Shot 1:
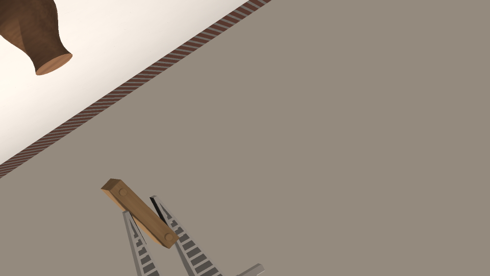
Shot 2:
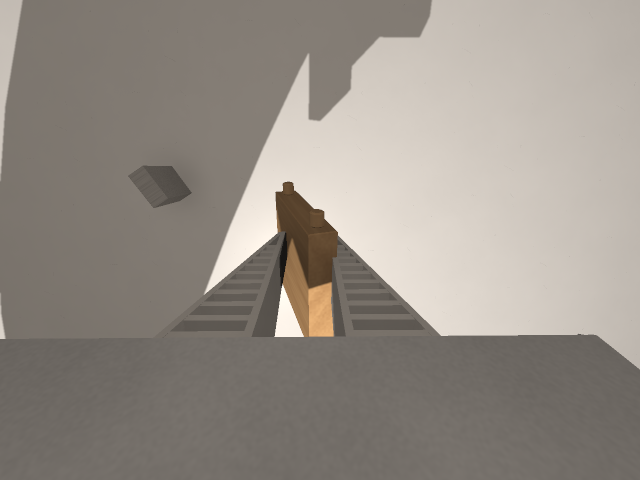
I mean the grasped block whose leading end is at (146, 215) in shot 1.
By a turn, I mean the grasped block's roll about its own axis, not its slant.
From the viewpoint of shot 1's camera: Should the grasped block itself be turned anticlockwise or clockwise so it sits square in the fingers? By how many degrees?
18 degrees clockwise

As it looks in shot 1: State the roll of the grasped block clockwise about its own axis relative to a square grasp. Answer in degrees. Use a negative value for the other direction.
-18
